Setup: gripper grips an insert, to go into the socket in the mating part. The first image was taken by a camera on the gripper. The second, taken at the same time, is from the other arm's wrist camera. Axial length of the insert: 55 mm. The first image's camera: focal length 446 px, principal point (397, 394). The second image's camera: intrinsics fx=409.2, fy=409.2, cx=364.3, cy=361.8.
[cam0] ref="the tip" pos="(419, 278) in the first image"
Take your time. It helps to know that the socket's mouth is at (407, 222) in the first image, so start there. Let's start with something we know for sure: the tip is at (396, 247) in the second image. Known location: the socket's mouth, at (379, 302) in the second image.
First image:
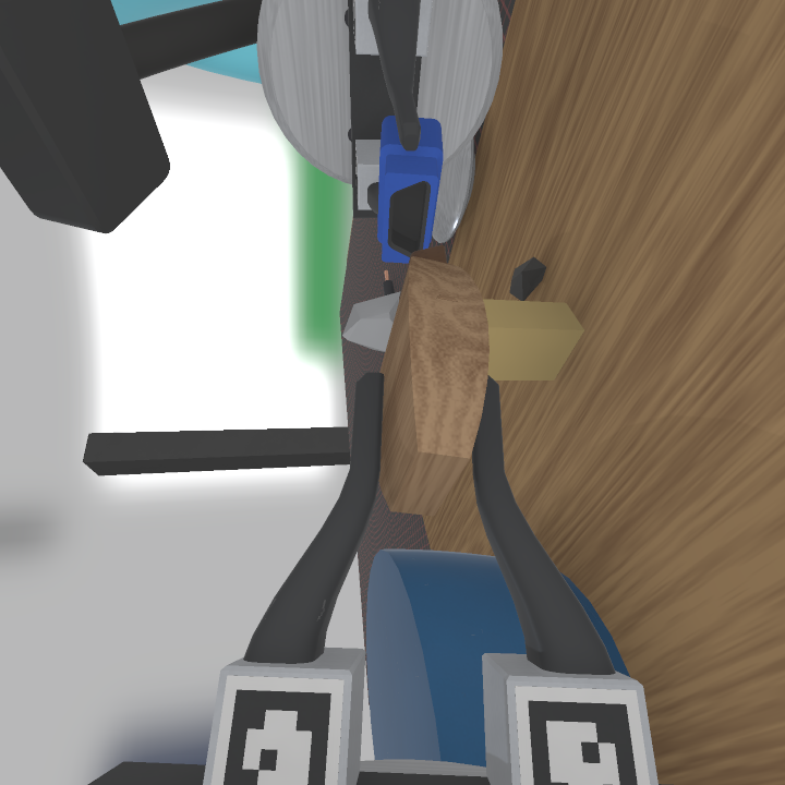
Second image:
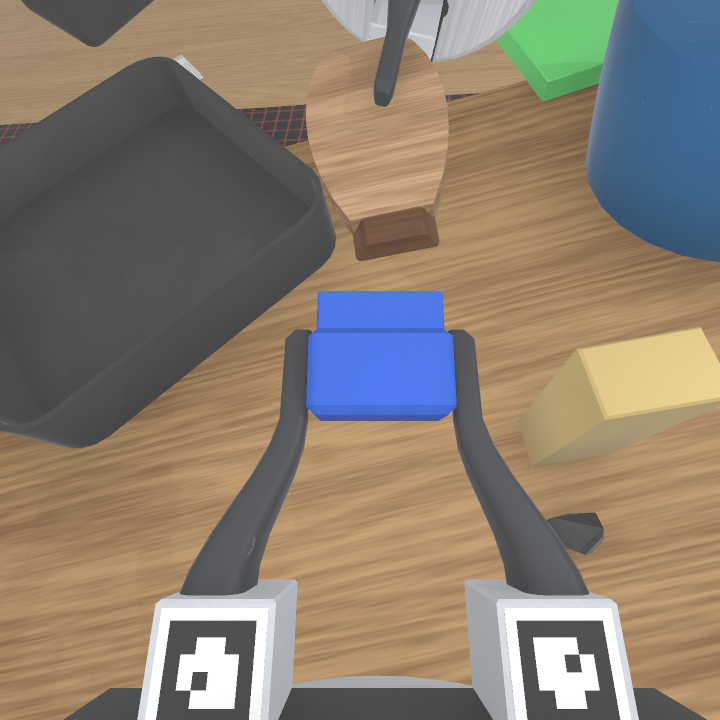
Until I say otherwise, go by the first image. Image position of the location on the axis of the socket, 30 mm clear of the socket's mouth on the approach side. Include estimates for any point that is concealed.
(407, 312)
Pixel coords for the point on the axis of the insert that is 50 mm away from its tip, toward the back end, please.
(425, 460)
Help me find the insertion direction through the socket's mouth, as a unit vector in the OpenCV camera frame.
[0.02, -0.83, 0.55]
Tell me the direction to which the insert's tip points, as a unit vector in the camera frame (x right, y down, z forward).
[0.01, -0.75, 0.66]
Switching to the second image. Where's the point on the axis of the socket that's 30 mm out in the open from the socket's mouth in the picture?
(378, 179)
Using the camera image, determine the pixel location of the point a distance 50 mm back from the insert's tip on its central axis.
(367, 71)
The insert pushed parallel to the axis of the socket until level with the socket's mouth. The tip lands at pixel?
(398, 308)
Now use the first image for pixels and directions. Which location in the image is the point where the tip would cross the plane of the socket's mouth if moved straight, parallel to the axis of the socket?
(418, 238)
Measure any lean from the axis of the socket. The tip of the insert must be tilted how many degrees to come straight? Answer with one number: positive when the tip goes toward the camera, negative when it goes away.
+7°
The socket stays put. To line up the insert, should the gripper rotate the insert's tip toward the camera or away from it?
Rotate the tip 7° toward the camera.
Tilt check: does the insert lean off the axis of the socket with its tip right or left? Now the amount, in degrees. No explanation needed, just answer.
left, 1 degree
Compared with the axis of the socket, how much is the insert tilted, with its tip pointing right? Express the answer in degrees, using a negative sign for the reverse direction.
-1
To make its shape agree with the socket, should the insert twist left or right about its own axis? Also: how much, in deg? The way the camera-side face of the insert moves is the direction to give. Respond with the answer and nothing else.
left, 9 degrees
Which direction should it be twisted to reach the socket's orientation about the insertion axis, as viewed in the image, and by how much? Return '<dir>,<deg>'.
counterclockwise,9
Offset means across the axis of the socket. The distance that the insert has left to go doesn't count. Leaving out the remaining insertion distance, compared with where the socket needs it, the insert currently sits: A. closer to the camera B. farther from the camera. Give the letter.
B
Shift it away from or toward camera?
Toward
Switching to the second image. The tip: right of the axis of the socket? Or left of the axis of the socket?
right
